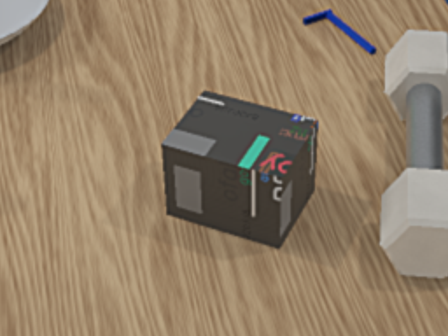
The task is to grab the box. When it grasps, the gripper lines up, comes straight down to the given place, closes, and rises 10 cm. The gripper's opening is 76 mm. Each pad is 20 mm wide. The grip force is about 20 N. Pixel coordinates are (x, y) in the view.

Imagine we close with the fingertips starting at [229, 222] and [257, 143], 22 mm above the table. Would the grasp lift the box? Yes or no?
Yes
